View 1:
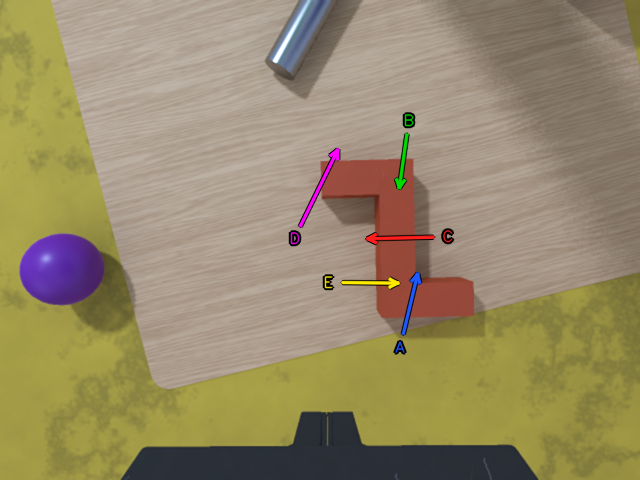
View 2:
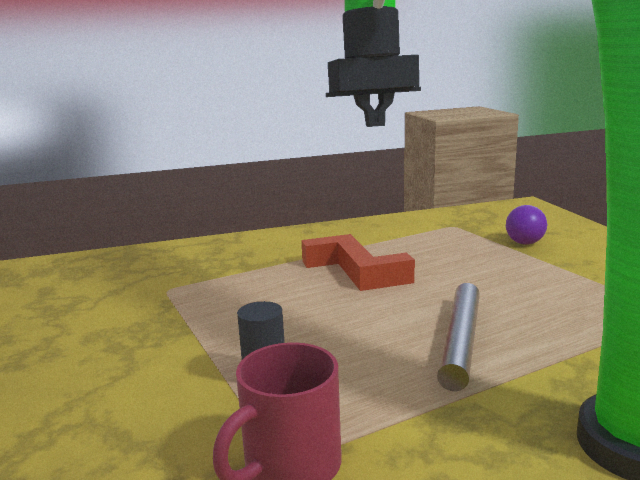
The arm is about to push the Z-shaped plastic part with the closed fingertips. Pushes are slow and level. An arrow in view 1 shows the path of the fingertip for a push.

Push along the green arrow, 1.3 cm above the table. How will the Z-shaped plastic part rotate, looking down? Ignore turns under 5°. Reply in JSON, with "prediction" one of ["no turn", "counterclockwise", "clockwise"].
{"prediction": "no turn"}

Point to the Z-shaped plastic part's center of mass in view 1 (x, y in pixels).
[394, 238]
